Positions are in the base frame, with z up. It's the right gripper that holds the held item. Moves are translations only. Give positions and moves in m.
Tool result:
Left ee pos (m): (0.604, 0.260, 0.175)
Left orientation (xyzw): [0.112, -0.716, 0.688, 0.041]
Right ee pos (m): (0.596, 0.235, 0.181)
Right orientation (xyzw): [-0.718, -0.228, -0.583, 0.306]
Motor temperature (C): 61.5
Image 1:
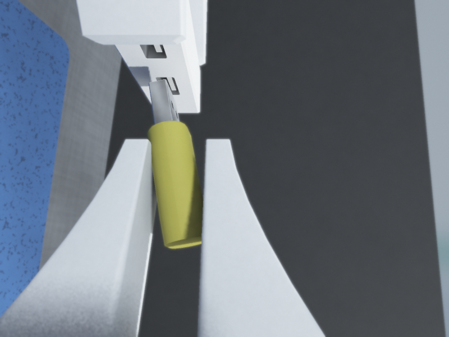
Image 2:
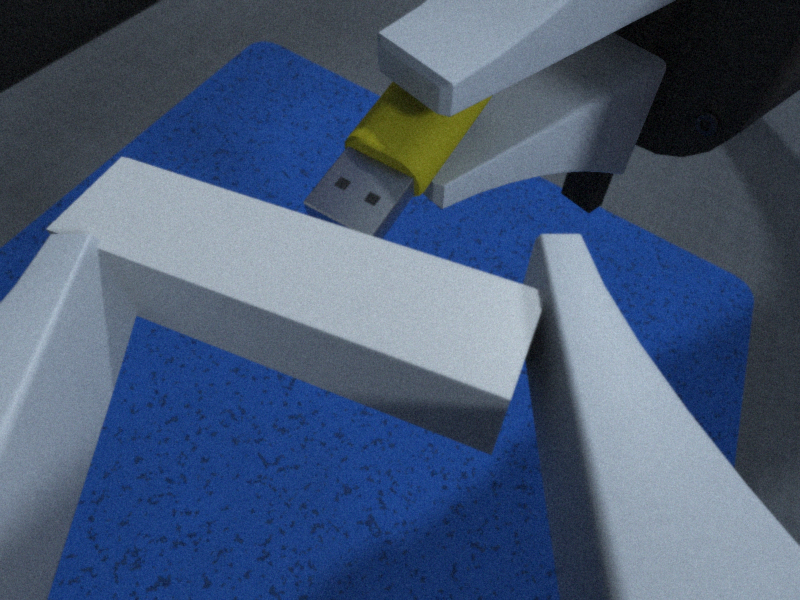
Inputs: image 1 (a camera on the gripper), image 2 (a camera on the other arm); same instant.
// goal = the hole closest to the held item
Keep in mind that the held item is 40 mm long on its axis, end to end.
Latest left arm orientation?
[0.112, -0.716, 0.688, 0.041]
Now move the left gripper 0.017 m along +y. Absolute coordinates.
(0.604, 0.277, 0.175)
